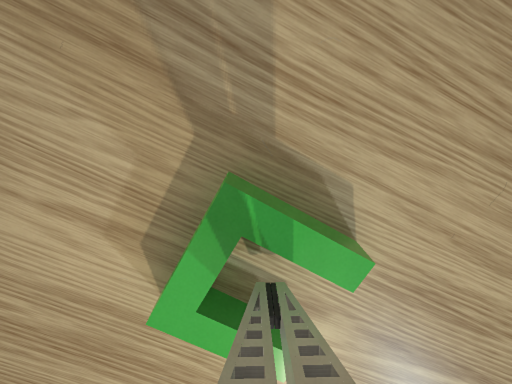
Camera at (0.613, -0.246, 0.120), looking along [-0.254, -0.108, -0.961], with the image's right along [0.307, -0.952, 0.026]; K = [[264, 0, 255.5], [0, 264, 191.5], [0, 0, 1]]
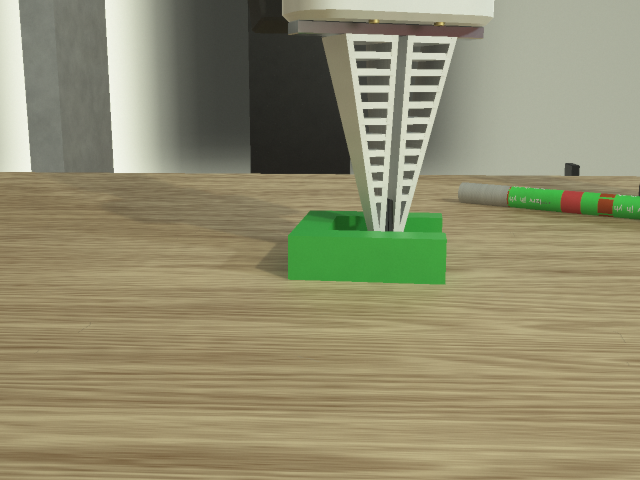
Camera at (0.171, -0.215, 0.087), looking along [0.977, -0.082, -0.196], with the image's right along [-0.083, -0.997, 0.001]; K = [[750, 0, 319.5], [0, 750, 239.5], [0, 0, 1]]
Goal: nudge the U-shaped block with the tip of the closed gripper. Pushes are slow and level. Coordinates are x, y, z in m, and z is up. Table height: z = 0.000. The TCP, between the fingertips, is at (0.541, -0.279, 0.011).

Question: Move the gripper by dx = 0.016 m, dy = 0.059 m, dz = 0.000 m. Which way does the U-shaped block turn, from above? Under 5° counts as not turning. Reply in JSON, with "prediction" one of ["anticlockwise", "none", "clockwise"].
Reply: {"prediction": "none"}

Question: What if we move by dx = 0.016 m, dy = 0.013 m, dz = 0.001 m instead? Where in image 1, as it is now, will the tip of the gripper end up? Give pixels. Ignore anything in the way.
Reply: (255, 253)

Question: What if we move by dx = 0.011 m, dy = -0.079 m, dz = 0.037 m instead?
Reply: (494, 380)

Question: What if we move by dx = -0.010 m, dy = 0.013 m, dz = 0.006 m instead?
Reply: (237, 307)

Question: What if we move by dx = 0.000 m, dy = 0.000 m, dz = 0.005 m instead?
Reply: (271, 294)

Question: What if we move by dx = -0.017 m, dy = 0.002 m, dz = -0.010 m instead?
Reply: (255, 301)
